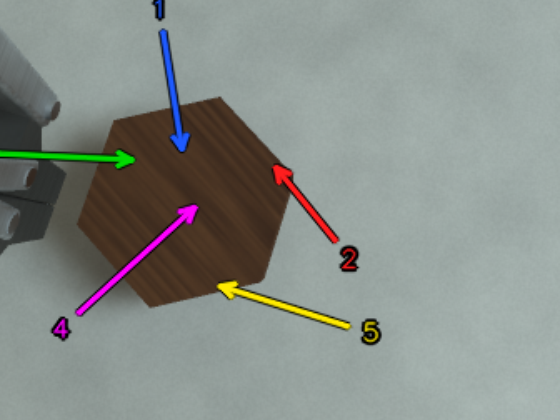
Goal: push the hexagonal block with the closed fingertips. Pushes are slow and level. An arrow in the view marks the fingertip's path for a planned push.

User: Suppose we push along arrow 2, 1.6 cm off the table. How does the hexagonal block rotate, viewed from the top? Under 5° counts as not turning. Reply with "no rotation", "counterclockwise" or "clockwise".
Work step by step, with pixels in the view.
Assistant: The push goes from (335, 240) to (275, 167).
In the view, it goes mostly up.
The center of mass is at (193, 203).
The push's line passes right of the center of mass.
Pushing up, right of the center of mass, turns it counterclockwise.
Answer: counterclockwise
